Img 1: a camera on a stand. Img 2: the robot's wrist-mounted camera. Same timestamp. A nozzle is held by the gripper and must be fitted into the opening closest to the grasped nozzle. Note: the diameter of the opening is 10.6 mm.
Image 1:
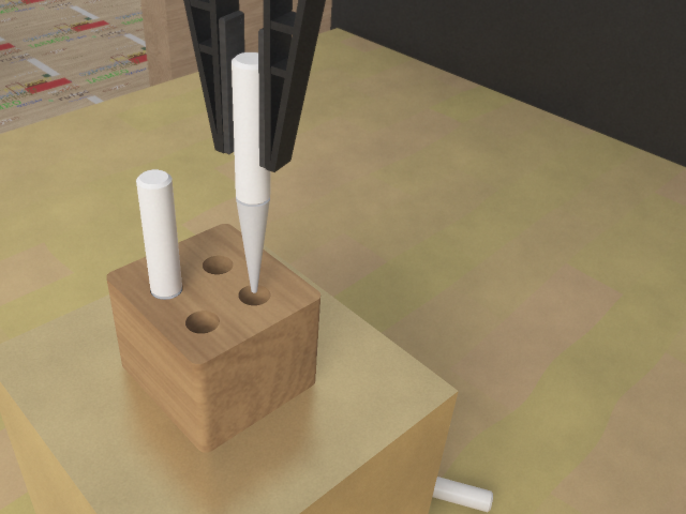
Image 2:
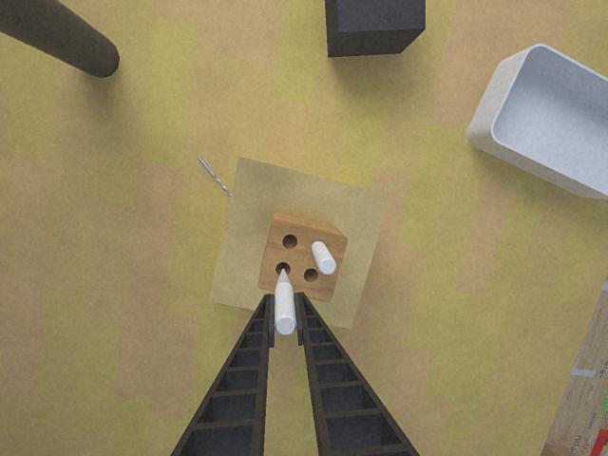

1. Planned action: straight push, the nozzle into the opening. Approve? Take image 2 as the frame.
Yes. It's lined up and straight, so guide it straight in.
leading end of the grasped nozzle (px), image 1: [254, 290]
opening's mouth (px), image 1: [254, 295]
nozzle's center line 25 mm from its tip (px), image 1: [253, 228]
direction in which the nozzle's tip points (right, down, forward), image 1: [-0.06, 0.79, 0.61]
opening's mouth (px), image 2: [283, 269]
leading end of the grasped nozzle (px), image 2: [283, 270]
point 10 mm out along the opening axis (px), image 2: [283, 274]
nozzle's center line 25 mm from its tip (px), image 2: [283, 282]
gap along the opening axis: 1.7 mm
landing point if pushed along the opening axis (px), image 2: [283, 269]
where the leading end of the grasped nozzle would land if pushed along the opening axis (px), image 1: [254, 294]
